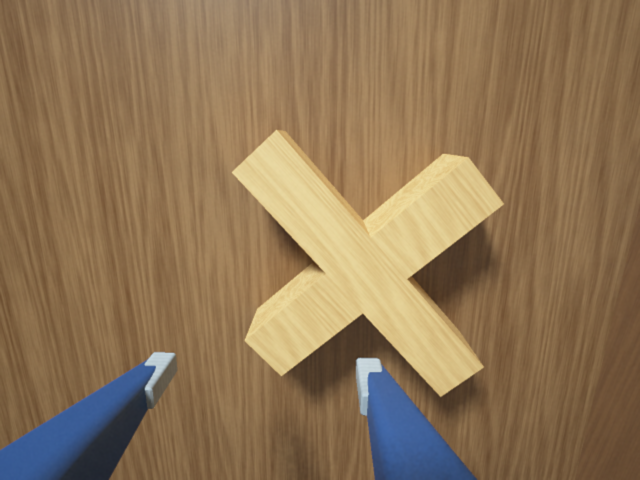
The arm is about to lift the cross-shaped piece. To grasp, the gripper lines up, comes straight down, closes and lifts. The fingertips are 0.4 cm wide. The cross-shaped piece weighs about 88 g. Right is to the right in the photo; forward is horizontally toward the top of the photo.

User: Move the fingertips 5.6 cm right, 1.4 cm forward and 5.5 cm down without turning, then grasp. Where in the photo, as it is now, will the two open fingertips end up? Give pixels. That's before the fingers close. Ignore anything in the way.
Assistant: (346, 263) and (473, 267)

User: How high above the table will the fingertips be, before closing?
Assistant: 1.1 cm

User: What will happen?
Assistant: A finger hits the cross-shaped piece on the way in.
